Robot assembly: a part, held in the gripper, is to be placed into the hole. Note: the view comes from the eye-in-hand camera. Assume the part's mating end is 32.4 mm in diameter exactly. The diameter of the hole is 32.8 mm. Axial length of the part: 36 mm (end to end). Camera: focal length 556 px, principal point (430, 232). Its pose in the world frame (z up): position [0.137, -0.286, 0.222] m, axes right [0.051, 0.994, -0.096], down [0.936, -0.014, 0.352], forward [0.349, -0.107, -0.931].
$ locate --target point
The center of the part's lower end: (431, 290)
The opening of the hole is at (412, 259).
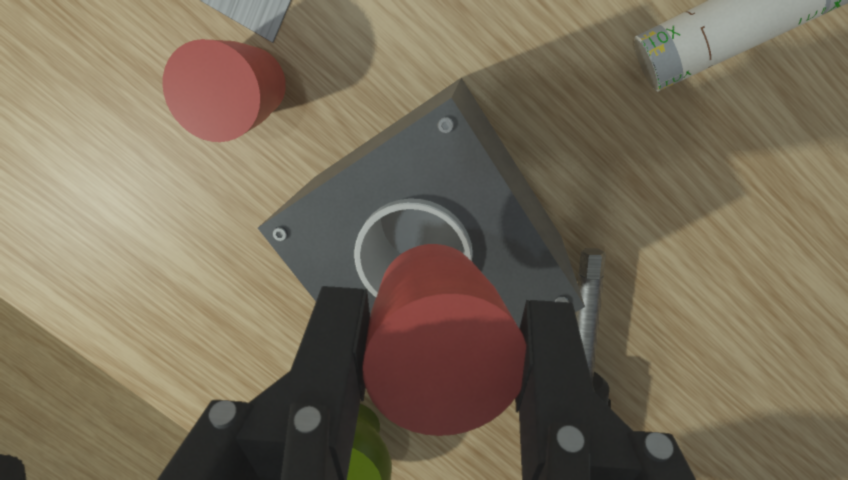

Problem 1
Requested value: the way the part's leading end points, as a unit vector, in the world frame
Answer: [0.00, -0.18, -0.98]

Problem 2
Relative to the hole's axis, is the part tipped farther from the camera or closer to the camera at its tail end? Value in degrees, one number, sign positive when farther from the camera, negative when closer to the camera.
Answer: -3

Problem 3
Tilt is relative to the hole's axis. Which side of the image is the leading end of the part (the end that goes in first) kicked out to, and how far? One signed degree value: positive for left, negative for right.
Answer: 10°

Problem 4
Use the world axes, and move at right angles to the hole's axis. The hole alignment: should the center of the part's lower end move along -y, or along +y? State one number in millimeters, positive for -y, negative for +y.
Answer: 7.9

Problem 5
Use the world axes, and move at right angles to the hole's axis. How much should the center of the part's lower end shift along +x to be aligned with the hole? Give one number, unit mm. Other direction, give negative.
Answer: 0.5

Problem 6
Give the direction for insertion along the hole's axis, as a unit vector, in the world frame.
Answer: [0.00, 0.00, -1.00]

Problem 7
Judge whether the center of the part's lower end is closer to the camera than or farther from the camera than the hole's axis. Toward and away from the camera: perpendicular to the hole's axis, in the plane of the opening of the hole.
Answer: Closer

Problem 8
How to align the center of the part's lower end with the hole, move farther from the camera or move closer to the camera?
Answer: Farther

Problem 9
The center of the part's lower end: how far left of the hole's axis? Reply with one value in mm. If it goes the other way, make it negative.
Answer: -7.4

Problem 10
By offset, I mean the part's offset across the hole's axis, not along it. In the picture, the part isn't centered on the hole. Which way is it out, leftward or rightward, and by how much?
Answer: Rightward, 7.4 mm
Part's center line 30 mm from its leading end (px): (443, 352)
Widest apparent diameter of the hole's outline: 107 px
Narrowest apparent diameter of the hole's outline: 97 px
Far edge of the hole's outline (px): (400, 305)
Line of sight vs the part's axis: 27 degrees
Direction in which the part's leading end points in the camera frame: [-0.09, -0.34, 0.93]
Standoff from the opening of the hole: 22.2 mm
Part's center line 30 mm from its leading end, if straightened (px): (418, 352)
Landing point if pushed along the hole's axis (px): (438, 258)
